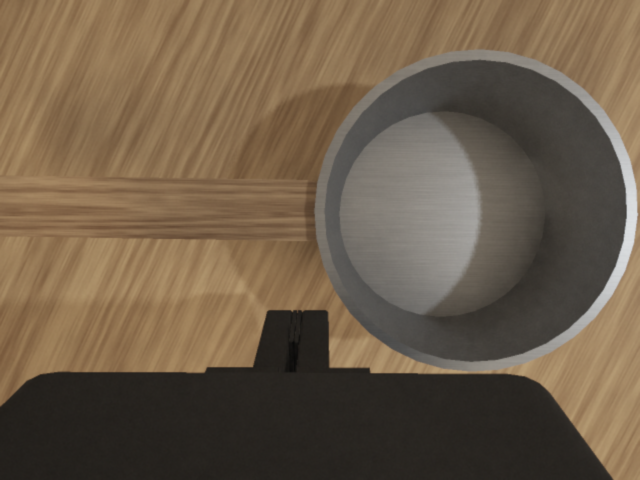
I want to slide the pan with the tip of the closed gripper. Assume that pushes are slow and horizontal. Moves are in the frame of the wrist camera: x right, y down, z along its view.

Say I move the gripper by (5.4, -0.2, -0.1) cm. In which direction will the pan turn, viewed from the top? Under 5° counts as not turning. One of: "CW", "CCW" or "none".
CCW
